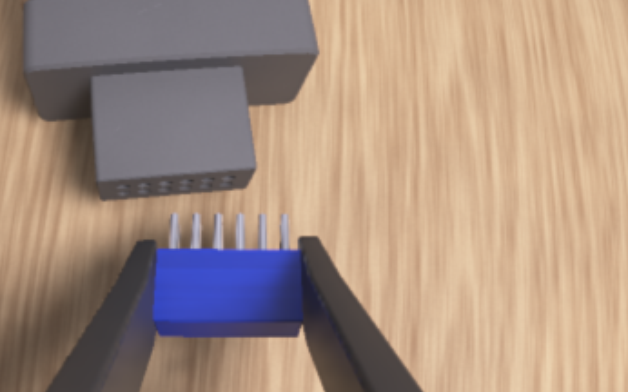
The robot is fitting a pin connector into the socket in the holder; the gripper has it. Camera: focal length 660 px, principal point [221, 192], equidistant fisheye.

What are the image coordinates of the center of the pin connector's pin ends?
[229, 220]

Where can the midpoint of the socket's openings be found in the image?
[175, 185]

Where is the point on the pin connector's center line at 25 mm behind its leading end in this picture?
[228, 322]

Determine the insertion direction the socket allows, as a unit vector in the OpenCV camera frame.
[-0.12, -0.96, 0.26]

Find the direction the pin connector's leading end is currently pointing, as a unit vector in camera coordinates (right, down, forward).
[0.02, -0.86, 0.50]

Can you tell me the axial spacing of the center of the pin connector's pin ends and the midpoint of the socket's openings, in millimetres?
11.0 mm

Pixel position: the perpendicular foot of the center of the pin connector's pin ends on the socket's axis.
[180, 229]

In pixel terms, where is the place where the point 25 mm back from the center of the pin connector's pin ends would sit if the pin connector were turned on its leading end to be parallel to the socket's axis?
[243, 326]

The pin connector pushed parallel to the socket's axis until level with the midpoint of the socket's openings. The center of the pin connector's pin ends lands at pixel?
[224, 176]

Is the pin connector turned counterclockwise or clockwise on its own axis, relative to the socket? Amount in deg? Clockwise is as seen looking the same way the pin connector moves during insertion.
counterclockwise, 7 degrees

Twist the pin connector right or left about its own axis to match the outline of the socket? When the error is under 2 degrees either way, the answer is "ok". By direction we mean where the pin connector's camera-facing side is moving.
right

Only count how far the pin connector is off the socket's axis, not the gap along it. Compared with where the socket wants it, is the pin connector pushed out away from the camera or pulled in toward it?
Pulled in

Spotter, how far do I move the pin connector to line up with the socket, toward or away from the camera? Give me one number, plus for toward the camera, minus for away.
-3.1 mm

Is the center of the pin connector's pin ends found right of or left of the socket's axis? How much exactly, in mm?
right, 11.8 mm

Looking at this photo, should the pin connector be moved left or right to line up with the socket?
It should be moved left.

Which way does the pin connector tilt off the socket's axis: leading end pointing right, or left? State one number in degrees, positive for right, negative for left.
+8

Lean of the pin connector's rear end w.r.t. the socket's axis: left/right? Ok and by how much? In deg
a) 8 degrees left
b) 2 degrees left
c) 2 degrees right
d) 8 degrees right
a

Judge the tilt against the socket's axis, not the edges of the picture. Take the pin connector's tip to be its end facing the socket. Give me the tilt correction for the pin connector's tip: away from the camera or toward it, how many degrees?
Toward the camera, 15°

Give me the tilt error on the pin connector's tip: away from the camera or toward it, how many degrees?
Away from the camera, 15°

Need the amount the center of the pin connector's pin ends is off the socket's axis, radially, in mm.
12.2 mm
